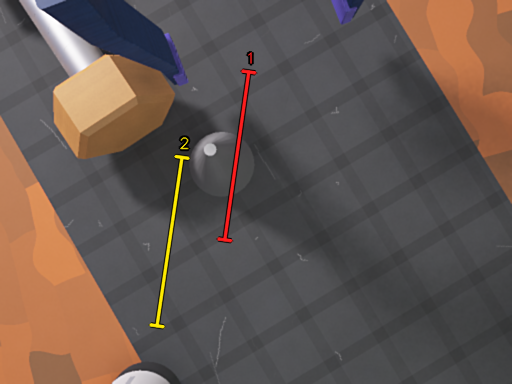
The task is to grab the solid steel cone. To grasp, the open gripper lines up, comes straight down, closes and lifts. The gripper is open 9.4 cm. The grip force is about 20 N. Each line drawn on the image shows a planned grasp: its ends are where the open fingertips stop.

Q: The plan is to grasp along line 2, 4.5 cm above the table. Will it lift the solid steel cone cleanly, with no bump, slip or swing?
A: No
